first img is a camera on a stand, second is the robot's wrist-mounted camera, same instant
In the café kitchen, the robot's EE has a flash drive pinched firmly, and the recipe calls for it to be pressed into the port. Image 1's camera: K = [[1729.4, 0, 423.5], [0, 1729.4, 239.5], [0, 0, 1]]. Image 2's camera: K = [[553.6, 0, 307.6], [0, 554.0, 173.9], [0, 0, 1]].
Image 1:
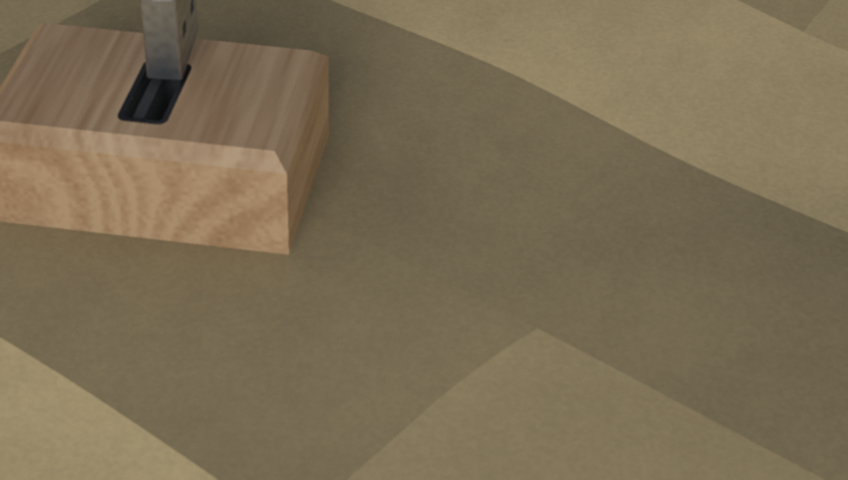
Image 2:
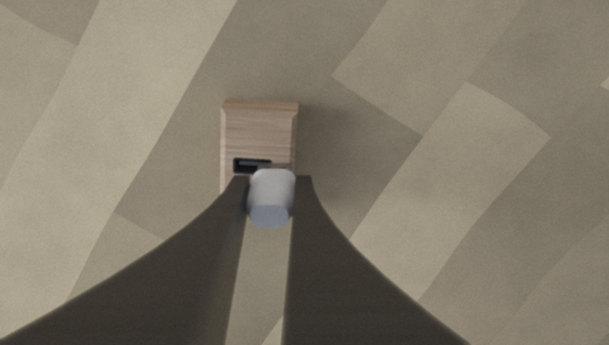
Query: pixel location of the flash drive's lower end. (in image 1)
(173, 54)

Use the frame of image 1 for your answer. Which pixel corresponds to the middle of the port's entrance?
(155, 91)

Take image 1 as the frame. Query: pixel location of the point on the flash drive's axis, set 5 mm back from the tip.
(170, 21)

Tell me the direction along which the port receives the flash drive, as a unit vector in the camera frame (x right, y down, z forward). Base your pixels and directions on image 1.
[-0.03, 0.78, 0.62]

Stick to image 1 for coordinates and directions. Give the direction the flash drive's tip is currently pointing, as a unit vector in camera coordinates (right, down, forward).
[-0.03, 0.78, 0.62]

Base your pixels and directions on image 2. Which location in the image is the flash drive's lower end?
(276, 168)

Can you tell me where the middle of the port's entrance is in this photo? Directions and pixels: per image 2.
(252, 166)

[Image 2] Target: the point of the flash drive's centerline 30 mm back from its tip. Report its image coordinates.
(270, 204)

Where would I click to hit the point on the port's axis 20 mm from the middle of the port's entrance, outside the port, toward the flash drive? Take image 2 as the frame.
(246, 189)

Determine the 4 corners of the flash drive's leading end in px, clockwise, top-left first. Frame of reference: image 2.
(258, 162), (293, 162), (293, 174), (259, 174)

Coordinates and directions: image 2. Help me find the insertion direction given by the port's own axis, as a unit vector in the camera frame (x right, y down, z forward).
[0.00, -0.37, 0.93]

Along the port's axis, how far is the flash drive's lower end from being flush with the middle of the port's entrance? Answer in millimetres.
0.2 mm

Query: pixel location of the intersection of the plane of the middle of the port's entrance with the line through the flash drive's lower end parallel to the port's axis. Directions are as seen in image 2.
(276, 168)

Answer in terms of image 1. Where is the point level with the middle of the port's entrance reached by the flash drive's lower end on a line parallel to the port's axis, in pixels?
(173, 55)

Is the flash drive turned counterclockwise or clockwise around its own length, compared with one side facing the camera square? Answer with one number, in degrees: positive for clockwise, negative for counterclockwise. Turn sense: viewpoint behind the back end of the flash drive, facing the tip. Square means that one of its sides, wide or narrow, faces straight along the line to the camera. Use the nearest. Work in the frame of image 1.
13

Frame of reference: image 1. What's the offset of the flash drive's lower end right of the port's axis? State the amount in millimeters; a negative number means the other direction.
2.6

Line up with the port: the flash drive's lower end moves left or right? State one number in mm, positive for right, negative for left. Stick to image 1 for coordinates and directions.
-2.6

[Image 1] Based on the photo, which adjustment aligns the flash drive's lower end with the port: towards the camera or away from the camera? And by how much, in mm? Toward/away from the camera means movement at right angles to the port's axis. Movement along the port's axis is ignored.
towards, 8.0 mm

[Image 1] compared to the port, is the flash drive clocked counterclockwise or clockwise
counterclockwise

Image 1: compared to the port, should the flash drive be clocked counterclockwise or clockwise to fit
clockwise
